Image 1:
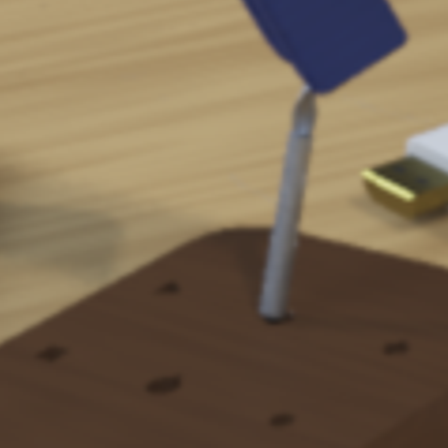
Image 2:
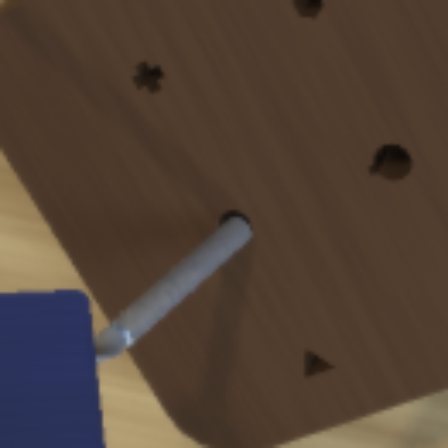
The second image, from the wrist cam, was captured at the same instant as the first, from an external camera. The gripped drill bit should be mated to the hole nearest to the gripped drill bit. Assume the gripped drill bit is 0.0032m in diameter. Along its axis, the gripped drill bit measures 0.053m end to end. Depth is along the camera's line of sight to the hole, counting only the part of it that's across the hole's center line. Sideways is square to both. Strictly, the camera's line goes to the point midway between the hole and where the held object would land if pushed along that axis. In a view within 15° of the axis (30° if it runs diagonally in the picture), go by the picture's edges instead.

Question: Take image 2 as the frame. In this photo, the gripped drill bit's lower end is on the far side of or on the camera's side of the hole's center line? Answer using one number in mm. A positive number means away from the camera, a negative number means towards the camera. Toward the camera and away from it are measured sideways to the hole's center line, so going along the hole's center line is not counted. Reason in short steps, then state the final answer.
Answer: Image 2: leading end at (240, 228), hole at (234, 226)
Image 1: leading end at (272, 315), hole at (279, 317)
Let g be the gap along the axis, d the offset away from image 2's camera, and s the offset to the right in image 2
s ≈ 0.7 mm
In image 2 it looks -0.1 mm out along the axis: 0.53 g + 0.85 d = -0.1
In image 1 it looks 0.4 mm out along the axis: 0.91 g + 0.41 d + 0.08 s = 0.4
Solving: g = 0.6 mm, d = -0.5 mm
Answer: -0.5
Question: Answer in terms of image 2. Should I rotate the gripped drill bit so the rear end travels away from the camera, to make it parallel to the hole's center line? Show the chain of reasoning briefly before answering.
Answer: Leading end at (240, 228)
20 mm back along its center line: (137, 319)
If it were straight, that would be at (193, 319)
The difference has a component of 32.6 px away from the camera
At about 7.78 px/mm, that's 32.6 / 7.78 = 4.2 mm
Its rear end leans asin(4.2 / 20) = 12° that way, so its leading end points towards the camera
Answer: No
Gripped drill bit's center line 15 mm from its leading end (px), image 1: (290, 200)
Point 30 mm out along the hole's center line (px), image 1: (244, 96)
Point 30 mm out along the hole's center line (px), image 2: (160, 367)
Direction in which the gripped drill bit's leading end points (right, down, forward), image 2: [0.56, -0.57, 0.60]
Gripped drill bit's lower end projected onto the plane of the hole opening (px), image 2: (242, 225)
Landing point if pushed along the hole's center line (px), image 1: (272, 319)
